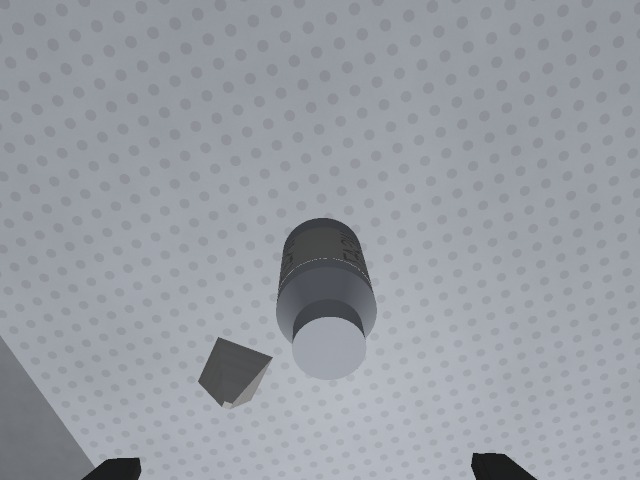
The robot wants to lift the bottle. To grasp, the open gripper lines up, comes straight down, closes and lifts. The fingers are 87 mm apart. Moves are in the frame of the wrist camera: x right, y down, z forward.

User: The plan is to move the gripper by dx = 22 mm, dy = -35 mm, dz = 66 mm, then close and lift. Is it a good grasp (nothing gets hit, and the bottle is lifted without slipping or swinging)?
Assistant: No

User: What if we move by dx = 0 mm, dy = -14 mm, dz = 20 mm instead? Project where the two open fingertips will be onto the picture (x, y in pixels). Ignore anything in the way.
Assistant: (165, 387) and (451, 384)

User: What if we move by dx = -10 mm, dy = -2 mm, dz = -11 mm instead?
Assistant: (83, 476) and (445, 471)

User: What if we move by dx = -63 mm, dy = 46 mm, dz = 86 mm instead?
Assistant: (69, 478) and (268, 475)

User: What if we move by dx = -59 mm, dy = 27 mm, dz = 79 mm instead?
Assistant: (70, 440) and (275, 438)

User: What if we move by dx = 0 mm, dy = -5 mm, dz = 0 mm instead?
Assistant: (141, 442) and (471, 438)

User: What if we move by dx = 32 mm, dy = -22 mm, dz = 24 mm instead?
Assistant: (272, 355) and (549, 353)
